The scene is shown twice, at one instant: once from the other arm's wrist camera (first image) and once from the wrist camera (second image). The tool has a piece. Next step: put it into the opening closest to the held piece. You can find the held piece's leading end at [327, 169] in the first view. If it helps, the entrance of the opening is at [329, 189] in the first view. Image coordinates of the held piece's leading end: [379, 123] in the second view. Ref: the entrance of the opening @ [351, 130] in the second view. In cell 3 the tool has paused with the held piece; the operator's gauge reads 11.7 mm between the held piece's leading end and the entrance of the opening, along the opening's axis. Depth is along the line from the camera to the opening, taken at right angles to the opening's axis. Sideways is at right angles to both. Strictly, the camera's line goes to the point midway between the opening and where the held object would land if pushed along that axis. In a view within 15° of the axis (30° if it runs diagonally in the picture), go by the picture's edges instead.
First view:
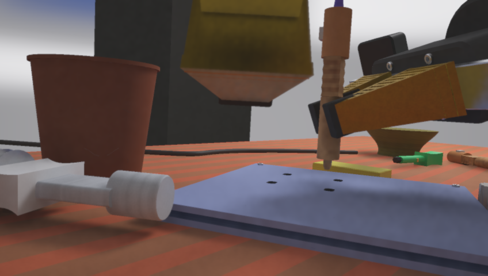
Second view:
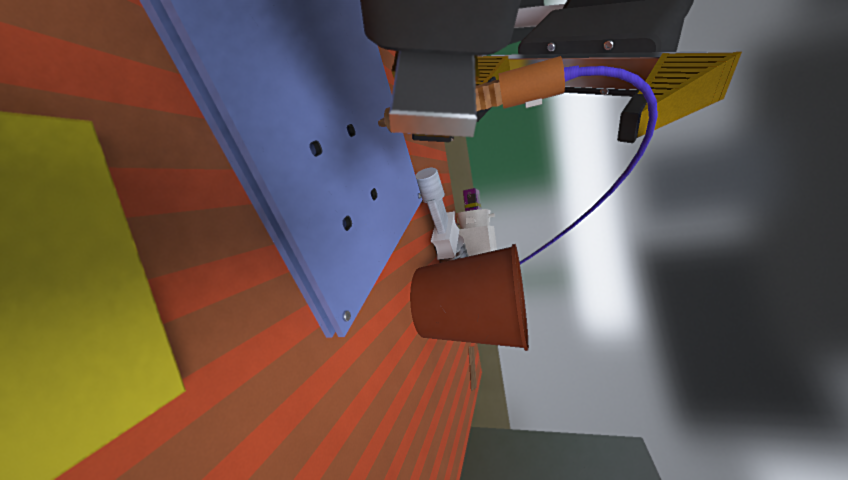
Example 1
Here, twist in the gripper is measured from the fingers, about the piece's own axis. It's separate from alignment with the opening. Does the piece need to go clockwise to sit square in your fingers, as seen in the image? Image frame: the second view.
No
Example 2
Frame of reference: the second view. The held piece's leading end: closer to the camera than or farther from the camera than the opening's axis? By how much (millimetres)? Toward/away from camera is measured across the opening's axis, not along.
Farther, 7 mm
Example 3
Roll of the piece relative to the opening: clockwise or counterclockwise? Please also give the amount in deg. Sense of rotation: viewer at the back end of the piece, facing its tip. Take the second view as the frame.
Can't tell exactly from this view: probably between 26° clockwise and 8° counterclockwise. A closer look or another angle would help.
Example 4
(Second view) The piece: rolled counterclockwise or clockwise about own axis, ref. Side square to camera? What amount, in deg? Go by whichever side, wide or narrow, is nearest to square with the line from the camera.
Hard to tell from this view: probably between 7° clockwise and 28° counterclockwise. A closer look or another angle would help.
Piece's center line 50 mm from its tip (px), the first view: [334, 70]
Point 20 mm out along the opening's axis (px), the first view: [331, 152]
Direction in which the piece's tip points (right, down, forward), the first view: [-0.05, 1.00, 0.08]
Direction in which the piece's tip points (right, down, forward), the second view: [-0.94, 0.12, 0.31]
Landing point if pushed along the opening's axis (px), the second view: [357, 129]
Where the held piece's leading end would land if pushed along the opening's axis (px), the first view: [325, 191]
